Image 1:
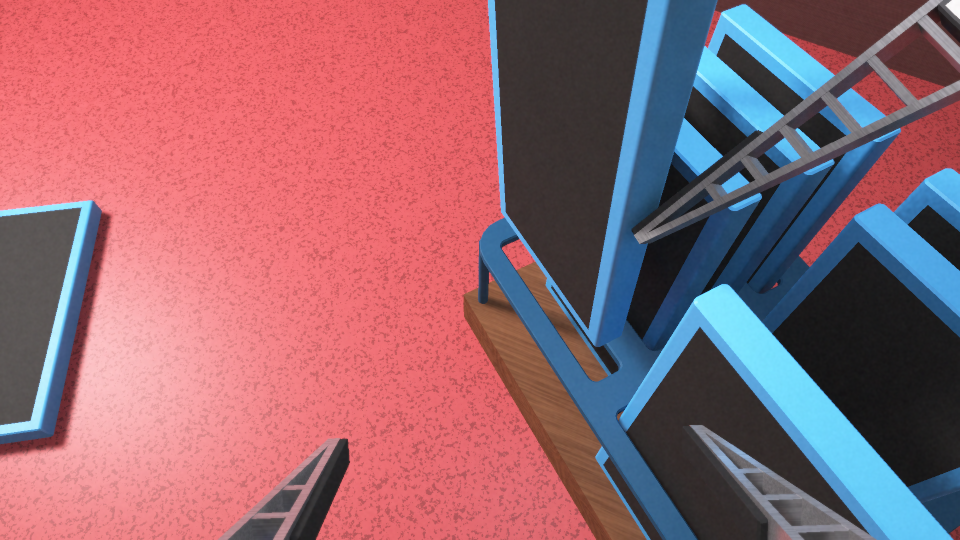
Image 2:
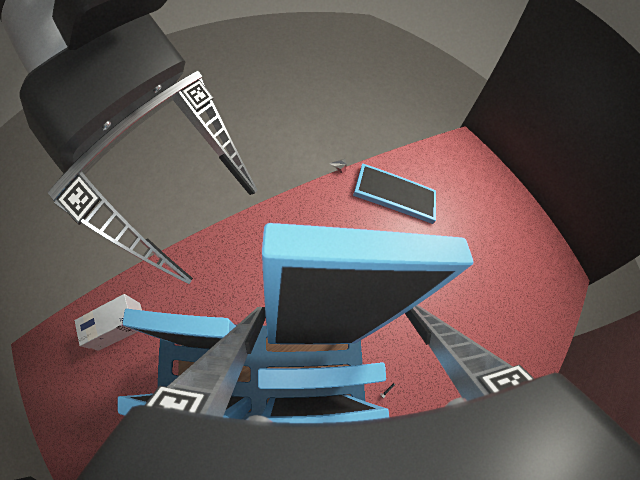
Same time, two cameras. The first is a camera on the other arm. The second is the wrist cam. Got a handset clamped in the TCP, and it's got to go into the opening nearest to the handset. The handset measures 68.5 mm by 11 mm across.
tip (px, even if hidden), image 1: [557, 268]
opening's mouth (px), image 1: [557, 301]
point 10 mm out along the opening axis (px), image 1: [560, 288]
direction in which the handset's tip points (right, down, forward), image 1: [0.07, 0.53, 0.84]
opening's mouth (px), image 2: [307, 343]
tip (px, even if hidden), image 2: [313, 337]
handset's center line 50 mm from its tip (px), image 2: [325, 322]
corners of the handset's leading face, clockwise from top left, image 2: [268, 330], [354, 331], [355, 342], [268, 343]
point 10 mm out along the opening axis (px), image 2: [308, 342]
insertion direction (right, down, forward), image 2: [-0.13, 0.48, 0.87]
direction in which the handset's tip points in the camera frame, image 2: [-0.17, 0.53, 0.83]
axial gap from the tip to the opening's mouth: 23.4 mm
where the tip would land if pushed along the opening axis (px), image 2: [310, 341]
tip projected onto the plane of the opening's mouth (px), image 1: [550, 300]
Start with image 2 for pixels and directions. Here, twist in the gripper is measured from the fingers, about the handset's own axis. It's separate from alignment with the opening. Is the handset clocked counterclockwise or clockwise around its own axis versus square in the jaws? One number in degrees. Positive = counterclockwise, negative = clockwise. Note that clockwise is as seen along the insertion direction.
1
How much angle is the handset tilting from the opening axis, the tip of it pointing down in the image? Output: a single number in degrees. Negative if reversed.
4
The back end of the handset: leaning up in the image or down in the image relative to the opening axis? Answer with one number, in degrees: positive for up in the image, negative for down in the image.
4
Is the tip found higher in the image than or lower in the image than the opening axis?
higher
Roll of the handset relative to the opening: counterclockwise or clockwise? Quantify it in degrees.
clockwise, 1°
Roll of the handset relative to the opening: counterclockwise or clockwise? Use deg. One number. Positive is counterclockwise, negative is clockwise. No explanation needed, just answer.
-1
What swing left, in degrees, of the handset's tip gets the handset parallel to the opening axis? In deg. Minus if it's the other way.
-2
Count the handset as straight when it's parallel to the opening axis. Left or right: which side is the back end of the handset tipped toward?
Right
